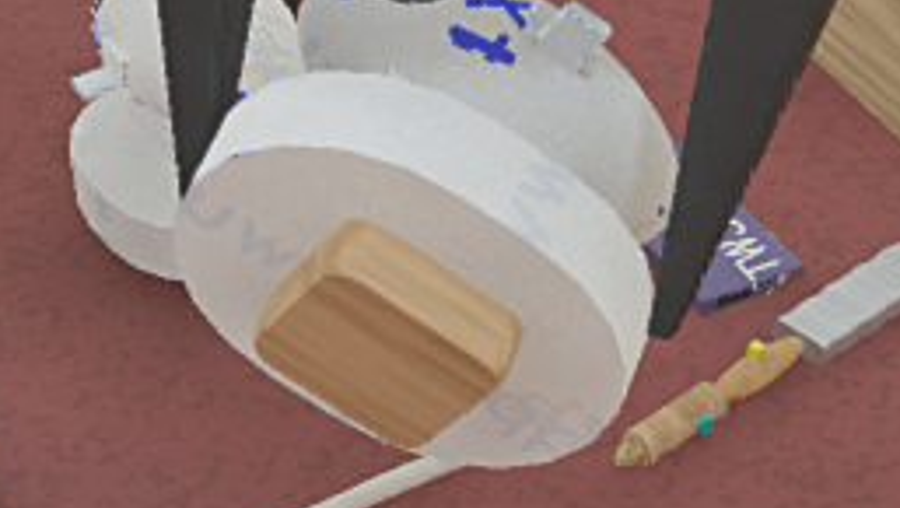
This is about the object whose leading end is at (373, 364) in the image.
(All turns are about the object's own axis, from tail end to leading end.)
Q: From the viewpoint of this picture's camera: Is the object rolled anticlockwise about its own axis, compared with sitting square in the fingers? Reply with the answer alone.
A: no
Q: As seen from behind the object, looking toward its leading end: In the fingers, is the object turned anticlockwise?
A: yes
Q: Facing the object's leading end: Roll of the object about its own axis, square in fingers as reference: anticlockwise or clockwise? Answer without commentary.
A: clockwise
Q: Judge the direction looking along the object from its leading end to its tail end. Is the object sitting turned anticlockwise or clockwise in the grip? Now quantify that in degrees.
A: 31 deg clockwise
